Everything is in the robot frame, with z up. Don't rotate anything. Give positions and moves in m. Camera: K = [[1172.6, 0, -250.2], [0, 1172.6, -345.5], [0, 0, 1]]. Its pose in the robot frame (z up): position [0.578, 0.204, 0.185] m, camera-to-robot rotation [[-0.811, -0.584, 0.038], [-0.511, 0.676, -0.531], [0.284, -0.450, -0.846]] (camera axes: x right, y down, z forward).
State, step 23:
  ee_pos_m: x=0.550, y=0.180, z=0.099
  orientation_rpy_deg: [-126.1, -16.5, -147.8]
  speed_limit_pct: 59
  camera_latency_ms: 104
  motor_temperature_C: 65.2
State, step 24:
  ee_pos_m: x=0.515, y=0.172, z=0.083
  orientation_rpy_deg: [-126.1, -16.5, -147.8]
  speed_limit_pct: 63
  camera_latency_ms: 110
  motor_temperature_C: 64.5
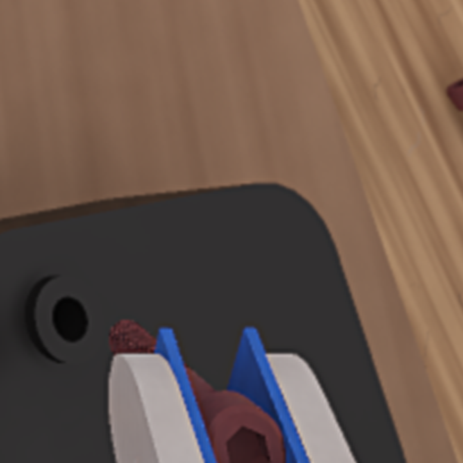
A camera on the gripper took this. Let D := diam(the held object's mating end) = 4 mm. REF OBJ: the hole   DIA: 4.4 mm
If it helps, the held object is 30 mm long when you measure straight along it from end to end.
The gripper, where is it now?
x=0.515, y=0.172, z=0.083
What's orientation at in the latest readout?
[-126.1, -16.5, -147.8]
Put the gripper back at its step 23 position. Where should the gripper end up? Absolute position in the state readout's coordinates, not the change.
x=0.550, y=0.180, z=0.099
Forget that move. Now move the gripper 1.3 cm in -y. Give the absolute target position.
x=0.515, y=0.159, z=0.083
